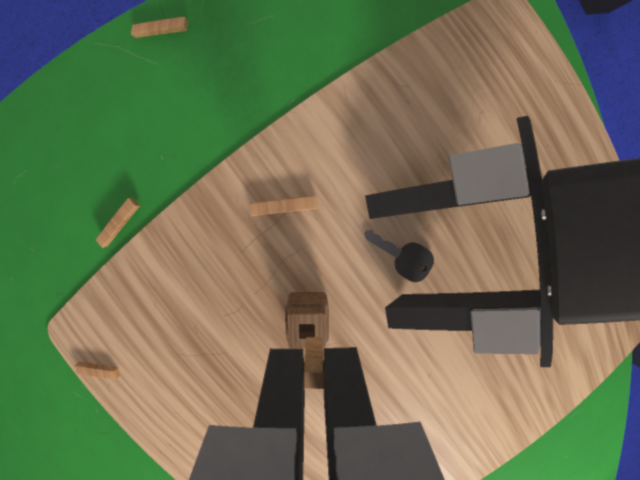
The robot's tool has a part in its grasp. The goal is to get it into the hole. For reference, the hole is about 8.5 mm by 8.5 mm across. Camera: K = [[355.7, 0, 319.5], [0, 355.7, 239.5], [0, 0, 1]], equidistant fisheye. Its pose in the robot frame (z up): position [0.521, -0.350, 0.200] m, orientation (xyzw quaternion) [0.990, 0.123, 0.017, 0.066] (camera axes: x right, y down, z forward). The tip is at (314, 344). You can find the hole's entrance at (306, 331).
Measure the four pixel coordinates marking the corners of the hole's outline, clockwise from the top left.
(298, 324), (314, 323), (314, 338), (298, 338)
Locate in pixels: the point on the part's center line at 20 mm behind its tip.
(314, 361)
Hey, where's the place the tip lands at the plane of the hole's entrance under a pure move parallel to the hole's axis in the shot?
(314, 327)
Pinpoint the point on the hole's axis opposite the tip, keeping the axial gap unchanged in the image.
(306, 348)
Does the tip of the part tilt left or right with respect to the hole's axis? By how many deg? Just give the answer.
1 degree right
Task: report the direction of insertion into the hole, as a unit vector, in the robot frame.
[0.00, 0.00, -1.00]
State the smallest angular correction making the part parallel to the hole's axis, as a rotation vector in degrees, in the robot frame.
[4, 1, 0]
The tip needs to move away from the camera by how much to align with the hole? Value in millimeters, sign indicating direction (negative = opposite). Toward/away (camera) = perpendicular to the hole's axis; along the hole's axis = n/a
2.2
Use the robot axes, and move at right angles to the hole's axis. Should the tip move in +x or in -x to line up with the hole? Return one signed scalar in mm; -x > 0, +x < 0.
3.3
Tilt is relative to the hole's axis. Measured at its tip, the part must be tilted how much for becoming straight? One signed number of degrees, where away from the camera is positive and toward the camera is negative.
-4°
